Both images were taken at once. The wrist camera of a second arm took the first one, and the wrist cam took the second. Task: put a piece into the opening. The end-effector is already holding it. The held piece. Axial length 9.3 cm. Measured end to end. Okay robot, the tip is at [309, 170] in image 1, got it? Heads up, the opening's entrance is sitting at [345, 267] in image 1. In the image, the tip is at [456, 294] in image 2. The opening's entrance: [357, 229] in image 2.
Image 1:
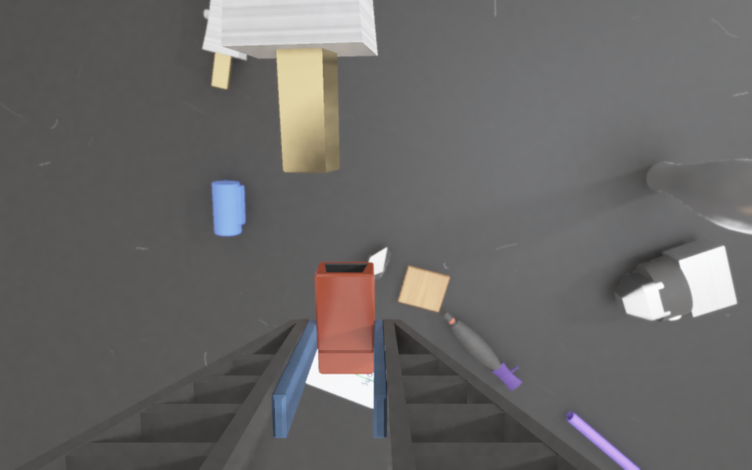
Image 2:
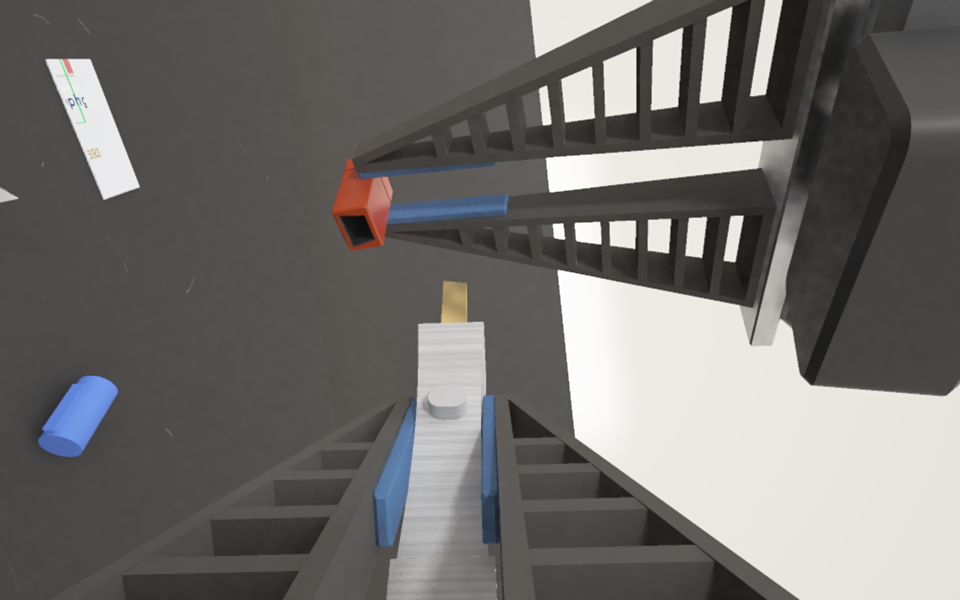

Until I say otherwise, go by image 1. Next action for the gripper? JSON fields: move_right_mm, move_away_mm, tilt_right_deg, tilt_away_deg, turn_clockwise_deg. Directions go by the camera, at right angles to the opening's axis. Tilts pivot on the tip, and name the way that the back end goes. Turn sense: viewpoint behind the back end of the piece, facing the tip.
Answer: {"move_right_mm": 5.8, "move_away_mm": 23.5, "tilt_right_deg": 0, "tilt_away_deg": 0, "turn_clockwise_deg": -10}

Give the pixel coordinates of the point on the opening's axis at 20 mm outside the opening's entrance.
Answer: [343, 175]

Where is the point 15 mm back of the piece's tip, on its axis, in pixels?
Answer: [305, 62]

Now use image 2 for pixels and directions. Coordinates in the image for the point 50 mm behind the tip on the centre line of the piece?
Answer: [449, 539]

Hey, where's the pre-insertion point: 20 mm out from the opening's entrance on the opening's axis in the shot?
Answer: [344, 287]

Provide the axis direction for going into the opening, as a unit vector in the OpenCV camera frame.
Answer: [-0.01, -0.71, 0.70]

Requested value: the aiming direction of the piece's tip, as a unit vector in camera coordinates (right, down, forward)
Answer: [-0.01, -0.71, 0.70]

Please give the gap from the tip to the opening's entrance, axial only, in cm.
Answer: 2.4 cm

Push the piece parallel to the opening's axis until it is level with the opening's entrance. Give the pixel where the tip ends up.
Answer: [458, 223]

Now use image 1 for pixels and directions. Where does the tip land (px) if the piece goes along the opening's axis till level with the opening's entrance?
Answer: [315, 317]
